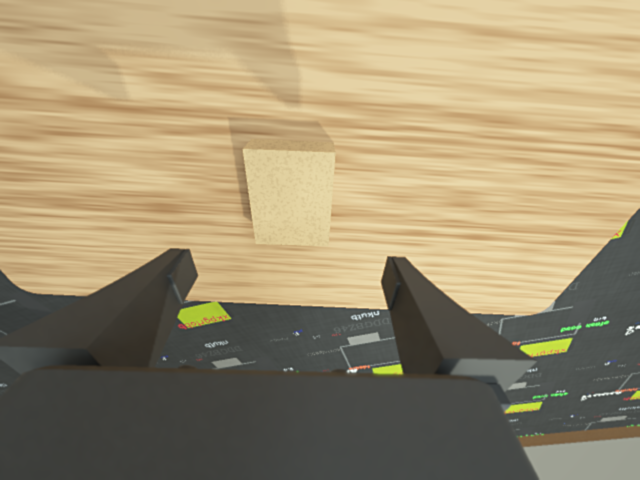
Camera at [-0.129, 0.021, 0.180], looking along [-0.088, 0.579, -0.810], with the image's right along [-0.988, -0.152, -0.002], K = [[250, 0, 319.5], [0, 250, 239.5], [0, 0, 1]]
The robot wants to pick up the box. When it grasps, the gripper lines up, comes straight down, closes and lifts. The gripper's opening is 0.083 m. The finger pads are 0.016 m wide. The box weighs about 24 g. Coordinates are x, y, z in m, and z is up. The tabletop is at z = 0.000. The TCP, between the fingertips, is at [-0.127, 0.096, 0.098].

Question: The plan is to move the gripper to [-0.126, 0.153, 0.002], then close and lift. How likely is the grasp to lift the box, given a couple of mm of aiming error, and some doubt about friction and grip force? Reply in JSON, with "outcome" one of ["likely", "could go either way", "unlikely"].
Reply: {"outcome": "could go either way"}

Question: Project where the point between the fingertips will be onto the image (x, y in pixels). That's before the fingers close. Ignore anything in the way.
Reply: [294, 240]
